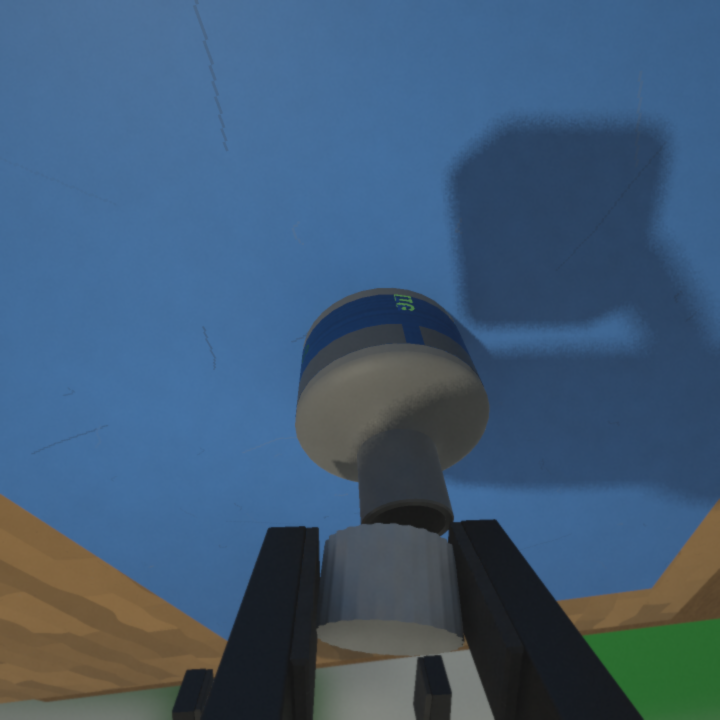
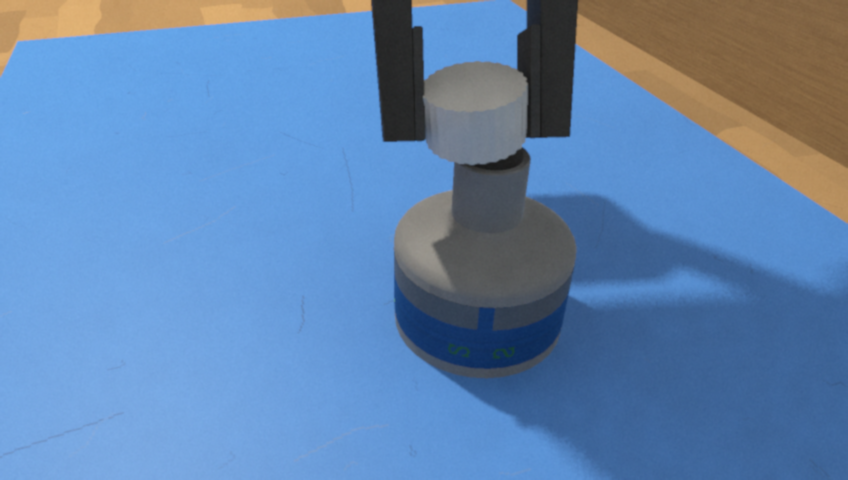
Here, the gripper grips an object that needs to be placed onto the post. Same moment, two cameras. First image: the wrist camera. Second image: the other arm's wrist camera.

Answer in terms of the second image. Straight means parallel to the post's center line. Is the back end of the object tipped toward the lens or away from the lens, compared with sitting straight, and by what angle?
Toward the lens, 5°
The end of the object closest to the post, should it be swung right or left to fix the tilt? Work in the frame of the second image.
It should be swung left.
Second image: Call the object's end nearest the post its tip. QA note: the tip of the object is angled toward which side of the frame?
Right
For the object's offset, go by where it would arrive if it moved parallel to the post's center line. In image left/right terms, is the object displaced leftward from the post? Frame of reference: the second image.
Yes
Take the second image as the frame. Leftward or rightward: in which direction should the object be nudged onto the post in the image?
Rightward
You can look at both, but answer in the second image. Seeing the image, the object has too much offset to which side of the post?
The left
